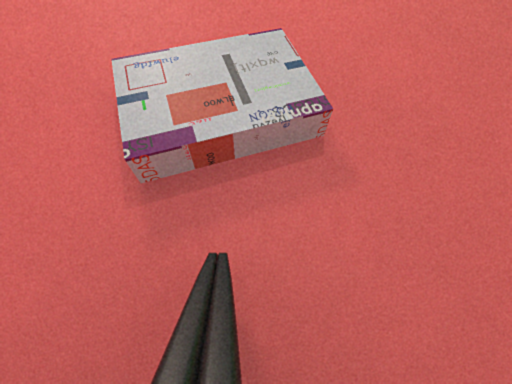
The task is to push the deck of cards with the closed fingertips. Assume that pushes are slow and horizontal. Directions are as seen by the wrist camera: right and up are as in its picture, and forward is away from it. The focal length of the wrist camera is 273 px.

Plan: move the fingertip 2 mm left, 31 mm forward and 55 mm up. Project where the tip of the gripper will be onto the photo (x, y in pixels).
[223, 118]

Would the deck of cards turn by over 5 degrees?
No
